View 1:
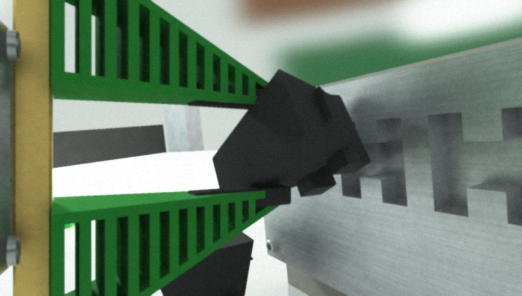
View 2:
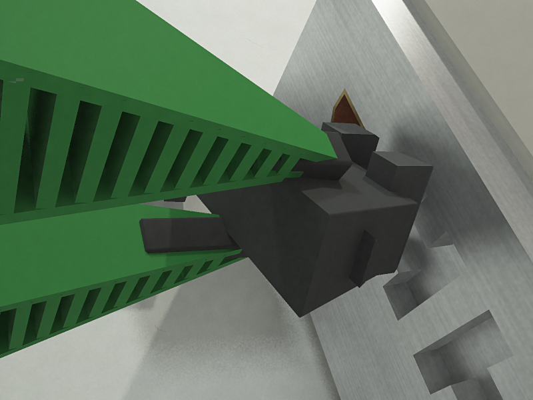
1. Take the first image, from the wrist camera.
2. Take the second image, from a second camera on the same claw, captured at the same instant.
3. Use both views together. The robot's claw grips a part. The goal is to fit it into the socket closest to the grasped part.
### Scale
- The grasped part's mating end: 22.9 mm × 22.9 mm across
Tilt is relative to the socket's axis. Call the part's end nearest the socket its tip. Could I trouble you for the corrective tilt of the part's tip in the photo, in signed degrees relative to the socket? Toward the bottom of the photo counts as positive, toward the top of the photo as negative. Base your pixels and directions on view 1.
-5°

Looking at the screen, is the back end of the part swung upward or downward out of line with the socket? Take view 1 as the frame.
upward

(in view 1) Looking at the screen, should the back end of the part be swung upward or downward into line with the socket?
downward

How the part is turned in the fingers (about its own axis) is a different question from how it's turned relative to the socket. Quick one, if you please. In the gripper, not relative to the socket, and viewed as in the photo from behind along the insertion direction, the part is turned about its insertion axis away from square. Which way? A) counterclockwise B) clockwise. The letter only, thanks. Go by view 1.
A

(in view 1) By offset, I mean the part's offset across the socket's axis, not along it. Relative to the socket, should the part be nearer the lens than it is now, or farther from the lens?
Nearer

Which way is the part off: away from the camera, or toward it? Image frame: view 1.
away

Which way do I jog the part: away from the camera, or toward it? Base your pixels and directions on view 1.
toward

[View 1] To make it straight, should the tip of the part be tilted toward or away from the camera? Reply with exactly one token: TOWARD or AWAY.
TOWARD

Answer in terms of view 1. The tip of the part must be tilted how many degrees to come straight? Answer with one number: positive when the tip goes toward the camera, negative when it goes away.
+2°

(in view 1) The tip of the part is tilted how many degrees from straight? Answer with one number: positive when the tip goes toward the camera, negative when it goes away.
-2°

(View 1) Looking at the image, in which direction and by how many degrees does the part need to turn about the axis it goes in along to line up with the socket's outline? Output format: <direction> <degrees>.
clockwise 29

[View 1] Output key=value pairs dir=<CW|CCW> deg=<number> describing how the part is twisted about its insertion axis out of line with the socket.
dir=CCW deg=29

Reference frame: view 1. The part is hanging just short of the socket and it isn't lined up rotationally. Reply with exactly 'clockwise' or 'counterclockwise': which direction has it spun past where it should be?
counterclockwise

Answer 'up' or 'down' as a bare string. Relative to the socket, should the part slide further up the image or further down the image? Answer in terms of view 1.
down

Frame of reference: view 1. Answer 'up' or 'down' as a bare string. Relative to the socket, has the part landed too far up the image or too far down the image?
up

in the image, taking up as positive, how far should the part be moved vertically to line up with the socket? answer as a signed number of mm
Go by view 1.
-6.4 mm
